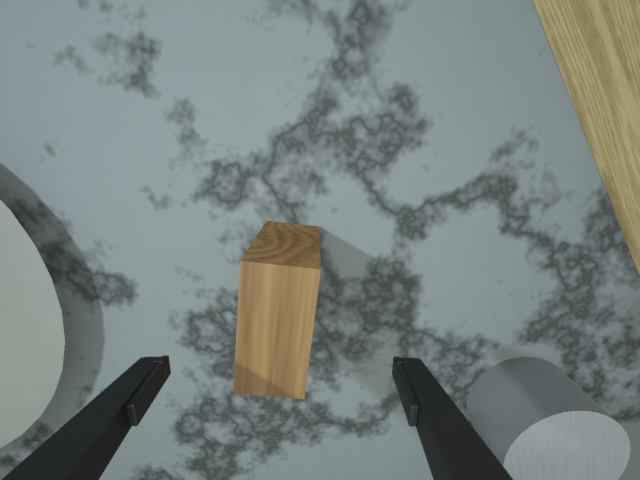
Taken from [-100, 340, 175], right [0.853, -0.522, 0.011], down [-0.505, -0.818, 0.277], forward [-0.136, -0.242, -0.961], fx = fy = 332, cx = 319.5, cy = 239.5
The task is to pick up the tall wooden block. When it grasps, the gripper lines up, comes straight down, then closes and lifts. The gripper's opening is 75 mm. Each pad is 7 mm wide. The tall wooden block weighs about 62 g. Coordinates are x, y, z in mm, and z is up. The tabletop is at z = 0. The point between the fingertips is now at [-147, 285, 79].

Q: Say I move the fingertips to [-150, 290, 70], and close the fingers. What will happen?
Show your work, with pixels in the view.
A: Open fingertips: [166, 341] and [374, 342]
Their height above the table: 70 mm
Way in: clear.
Between the pads: nothing. They close 5 mm short of it.
Answer: The fingers miss it, and close on air.

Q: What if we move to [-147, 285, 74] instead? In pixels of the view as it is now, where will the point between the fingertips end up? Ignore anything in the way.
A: [283, 356]

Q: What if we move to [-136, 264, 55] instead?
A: [338, 352]
